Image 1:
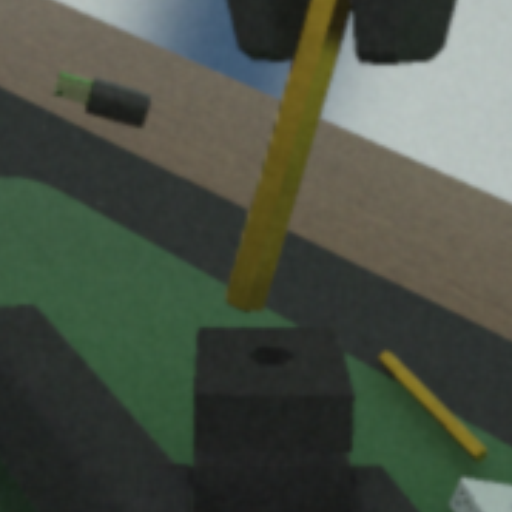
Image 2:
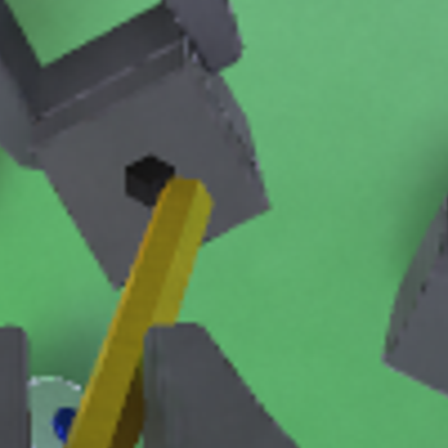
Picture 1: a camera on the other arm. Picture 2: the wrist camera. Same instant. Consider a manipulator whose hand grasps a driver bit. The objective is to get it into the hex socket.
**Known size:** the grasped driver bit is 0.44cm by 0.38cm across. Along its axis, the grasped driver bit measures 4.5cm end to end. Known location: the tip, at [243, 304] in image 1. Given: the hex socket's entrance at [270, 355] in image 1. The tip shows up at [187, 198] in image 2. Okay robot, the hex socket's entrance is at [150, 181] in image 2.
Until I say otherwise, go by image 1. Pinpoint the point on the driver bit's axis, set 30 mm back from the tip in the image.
[328, 10]
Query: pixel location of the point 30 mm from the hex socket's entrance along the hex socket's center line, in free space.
[276, 56]
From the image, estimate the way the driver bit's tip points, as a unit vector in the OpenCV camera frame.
[-0.26, 0.94, 0.24]
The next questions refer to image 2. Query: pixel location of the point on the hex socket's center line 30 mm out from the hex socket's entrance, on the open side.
[163, 359]
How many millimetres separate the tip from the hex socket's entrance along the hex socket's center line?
5.1 mm
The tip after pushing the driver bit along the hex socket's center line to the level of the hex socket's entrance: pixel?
[183, 173]
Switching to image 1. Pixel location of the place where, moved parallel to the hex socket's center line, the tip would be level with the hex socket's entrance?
[243, 352]
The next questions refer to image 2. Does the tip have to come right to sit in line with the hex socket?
no
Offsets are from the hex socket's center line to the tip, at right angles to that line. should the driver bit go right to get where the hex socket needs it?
no
